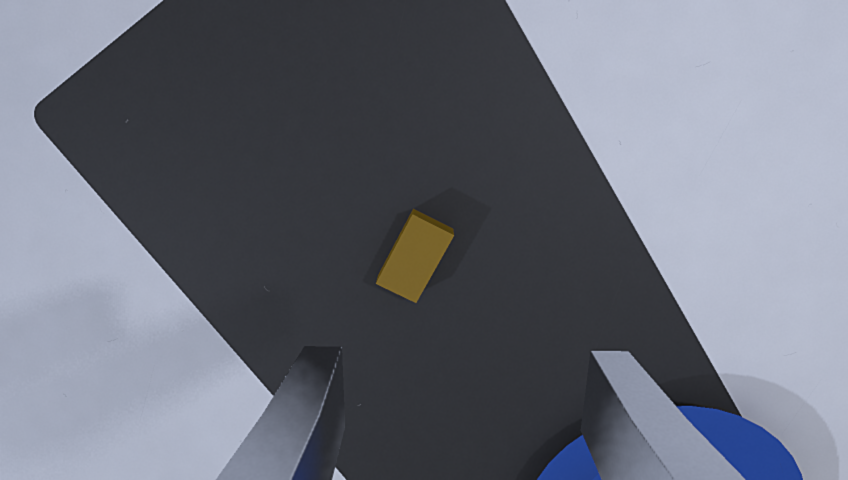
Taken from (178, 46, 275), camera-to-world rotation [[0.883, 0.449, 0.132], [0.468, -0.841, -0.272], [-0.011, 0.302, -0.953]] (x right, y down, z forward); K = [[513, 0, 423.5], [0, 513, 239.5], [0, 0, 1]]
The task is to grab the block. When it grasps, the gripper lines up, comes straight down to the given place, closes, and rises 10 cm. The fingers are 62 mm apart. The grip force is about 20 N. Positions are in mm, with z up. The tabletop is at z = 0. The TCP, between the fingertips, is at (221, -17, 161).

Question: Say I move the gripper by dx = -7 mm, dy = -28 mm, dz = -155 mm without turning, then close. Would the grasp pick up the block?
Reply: Yes

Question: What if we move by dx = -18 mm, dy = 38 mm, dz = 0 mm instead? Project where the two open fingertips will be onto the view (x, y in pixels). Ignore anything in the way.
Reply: (343, 229) and (611, 233)

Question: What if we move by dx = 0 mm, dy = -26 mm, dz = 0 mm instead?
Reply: (303, 460) and (532, 464)
